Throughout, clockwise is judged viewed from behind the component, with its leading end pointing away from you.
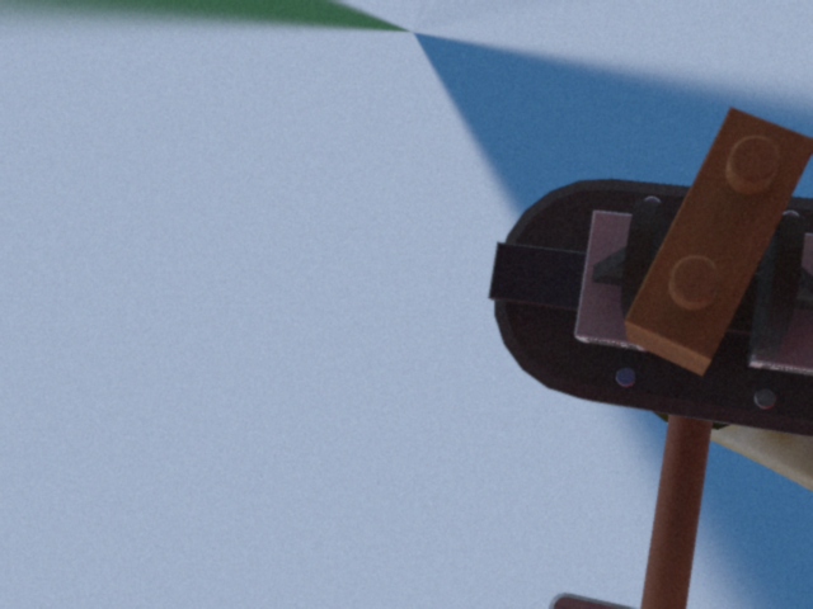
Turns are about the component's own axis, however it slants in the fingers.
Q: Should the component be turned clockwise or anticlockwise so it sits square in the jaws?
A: clockwise
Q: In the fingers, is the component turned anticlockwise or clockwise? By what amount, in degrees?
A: anticlockwise, 17°
